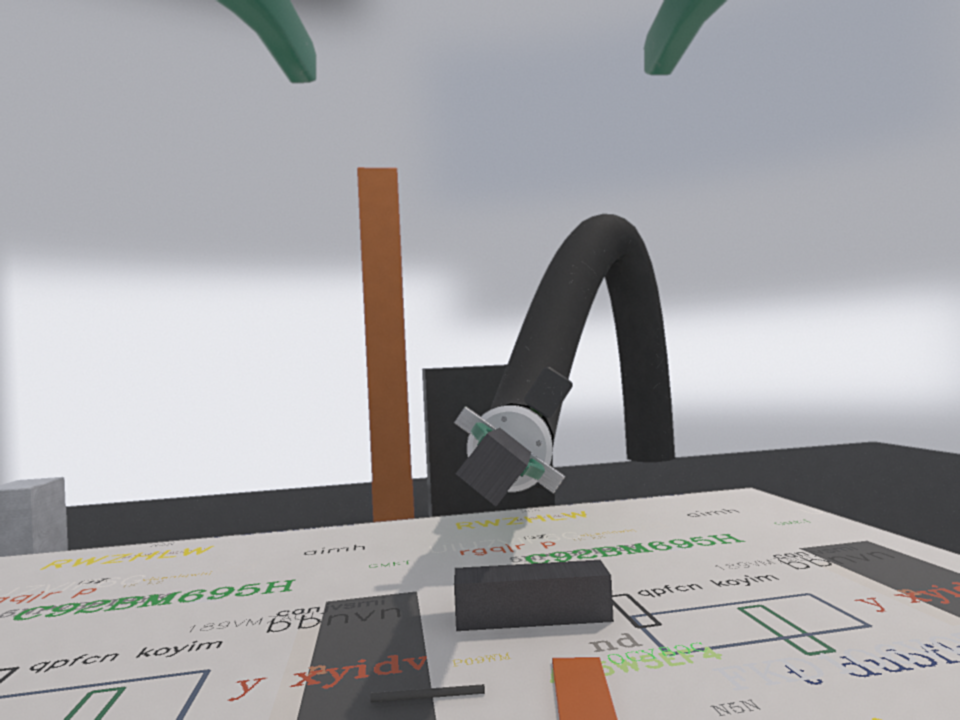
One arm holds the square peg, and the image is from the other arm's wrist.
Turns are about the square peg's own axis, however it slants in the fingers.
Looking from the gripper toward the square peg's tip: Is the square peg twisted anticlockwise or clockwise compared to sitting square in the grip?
Anticlockwise
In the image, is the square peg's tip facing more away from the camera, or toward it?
Toward
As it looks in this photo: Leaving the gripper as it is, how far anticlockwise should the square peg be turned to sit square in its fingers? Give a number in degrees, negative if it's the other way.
3
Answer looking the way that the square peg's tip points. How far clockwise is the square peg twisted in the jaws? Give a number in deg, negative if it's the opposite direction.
-3
